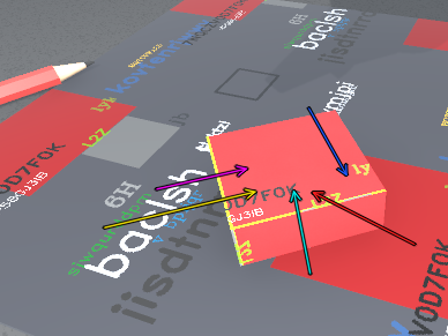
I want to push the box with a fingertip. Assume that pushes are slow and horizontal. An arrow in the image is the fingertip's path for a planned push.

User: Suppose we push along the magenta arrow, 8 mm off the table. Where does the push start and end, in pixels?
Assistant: From [156, 189] to [246, 168]

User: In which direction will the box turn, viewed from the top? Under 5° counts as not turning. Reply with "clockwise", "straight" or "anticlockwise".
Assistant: clockwise
